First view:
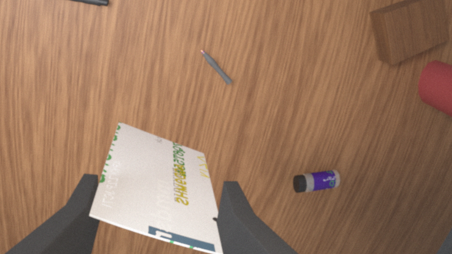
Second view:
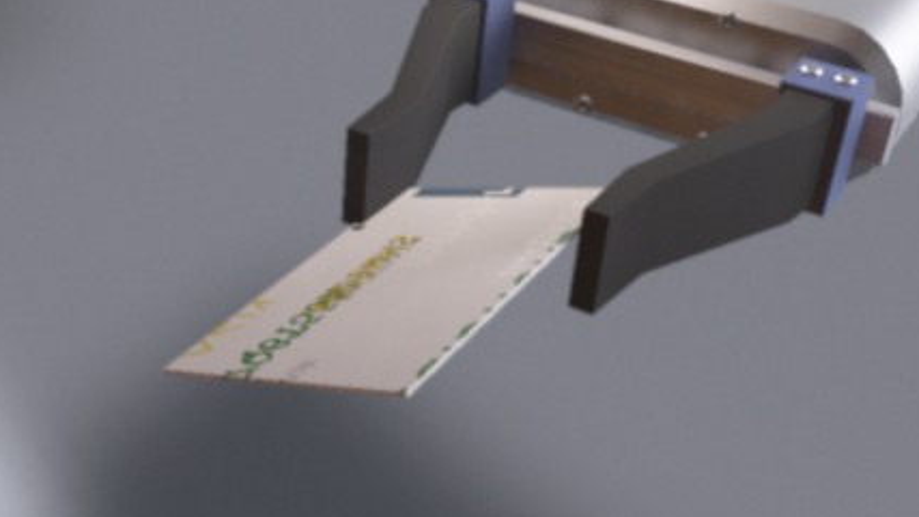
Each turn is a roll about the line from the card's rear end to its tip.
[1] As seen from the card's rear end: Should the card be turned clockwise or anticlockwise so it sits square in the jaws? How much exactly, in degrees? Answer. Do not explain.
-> 19° anticlockwise
